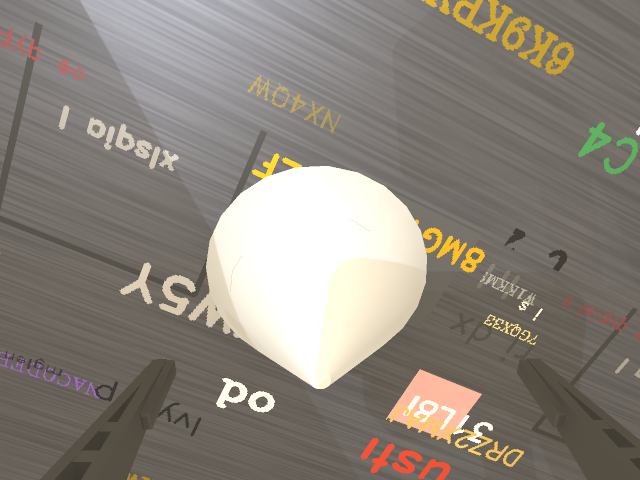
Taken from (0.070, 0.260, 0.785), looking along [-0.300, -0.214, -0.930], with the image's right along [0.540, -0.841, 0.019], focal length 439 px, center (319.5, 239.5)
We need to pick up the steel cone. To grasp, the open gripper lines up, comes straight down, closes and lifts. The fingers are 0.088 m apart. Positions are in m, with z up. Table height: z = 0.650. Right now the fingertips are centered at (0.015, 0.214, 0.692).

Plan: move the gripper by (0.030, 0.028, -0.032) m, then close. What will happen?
The fingers miss it, and close on air.

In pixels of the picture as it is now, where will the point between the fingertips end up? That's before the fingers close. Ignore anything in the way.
(316, 182)

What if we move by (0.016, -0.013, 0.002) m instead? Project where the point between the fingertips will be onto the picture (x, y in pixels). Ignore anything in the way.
(426, 347)

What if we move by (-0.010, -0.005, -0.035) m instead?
(335, 328)

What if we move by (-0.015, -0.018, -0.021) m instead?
(363, 381)

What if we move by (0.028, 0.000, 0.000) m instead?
(412, 285)

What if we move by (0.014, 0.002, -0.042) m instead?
(357, 255)

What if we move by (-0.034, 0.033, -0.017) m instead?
(188, 360)
